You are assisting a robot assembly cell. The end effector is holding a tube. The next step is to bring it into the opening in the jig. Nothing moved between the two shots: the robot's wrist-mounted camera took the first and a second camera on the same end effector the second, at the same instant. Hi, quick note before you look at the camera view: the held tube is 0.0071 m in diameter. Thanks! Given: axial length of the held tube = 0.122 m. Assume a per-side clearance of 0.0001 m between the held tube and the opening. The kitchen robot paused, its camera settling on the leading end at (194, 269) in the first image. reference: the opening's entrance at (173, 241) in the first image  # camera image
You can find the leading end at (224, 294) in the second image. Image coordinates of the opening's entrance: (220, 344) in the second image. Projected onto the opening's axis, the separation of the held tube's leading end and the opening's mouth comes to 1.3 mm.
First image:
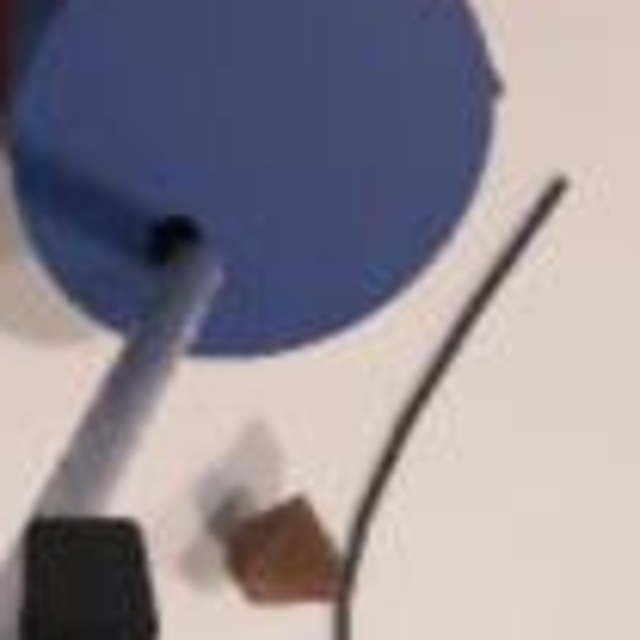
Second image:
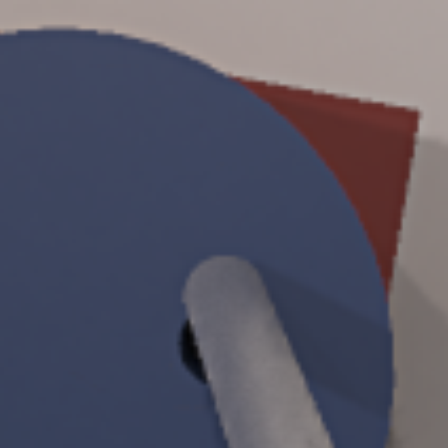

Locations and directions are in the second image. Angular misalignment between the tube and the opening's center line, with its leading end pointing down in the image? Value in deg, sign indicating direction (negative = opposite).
-17

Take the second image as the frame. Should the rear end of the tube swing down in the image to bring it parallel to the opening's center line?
No

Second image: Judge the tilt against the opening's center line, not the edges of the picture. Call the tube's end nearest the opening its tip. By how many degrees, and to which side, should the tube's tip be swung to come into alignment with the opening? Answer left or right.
8 degrees, right

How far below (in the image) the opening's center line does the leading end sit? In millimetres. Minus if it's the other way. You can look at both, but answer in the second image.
-4.5

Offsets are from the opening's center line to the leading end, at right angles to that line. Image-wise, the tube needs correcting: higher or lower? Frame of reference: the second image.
Lower
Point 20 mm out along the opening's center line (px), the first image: (188, 320)
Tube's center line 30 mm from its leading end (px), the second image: (271, 423)
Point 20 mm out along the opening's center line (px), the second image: (215, 360)
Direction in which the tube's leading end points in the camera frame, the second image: [-0.24, -0.21, 0.95]
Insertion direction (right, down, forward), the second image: [-0.12, 0.08, 0.99]
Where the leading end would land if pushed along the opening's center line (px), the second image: (224, 293)
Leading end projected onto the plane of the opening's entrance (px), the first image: (193, 264)
